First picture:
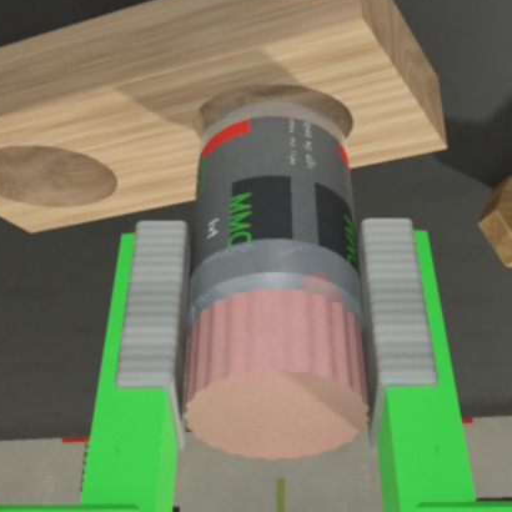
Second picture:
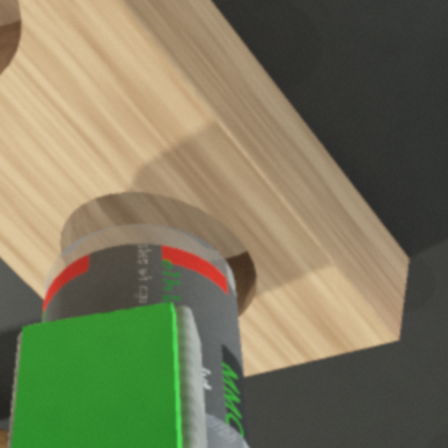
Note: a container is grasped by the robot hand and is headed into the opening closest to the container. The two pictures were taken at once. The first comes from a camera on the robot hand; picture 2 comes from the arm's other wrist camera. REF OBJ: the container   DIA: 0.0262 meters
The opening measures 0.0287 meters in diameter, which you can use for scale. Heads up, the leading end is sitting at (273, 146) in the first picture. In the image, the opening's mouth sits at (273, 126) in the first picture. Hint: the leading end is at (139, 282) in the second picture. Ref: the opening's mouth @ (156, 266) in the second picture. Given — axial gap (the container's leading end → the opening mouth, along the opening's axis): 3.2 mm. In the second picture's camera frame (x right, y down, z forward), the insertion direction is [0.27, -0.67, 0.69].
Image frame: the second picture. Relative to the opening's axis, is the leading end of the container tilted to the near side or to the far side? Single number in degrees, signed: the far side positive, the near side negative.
+7
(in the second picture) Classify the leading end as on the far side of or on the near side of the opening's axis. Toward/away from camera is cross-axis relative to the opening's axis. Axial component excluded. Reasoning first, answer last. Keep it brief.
The second picture: leading end at (139, 282), opening at (156, 266)
The first picture: leading end at (273, 146), opening at (273, 126)
Let g be the gap along the axis, d the offset away from the second picture's camera, and s the offset to the right in the second picture
s ≈ -1.5 mm
In the second picture it looks 2.9 mm out along the axis: 0.77 g + 0.64 d = 2.9
In the first picture it looks 0.0 mm across the axis (right is positive): 0.9 d + 0.43 s = 0.0
Solving: g = 3.2 mm, d = 0.7 mm
Answer: far side
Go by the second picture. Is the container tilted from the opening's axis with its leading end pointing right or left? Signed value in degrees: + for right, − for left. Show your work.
Leading end at (139, 282)
10 mm back along its center line: (140, 337)
If it were straight, that would be at (120, 337)
The difference has a component of 18.8 px right
At about 7.53 px/mm, that's 18.8 / 7.53 = 2.5 mm
Its tail end leans asin(2.5 / 10) = 14° that way, so its leading end points left
Answer: -14
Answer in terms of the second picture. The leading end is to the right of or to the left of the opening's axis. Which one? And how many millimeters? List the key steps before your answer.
Leading end at (139, 282), opening at (156, 266)
Gap along the axis ≈ 3.2 mm
Pushed straight in, it lands at (145, 265)
Its miss has a component of 10.6 px left
Scale that way ≈ 7.08 px/mm
Offset = 10.6 / 7.08 = 1.5 mm
Answer: left, 1.5 mm
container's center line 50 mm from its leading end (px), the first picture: (276, 417)
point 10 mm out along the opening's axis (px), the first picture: (273, 176)
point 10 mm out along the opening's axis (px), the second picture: (138, 320)
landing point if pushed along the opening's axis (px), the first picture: (273, 130)
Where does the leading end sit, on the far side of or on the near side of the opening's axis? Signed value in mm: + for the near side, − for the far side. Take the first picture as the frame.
-1.6
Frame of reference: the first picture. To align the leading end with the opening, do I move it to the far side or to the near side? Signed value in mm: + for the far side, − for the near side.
-1.6
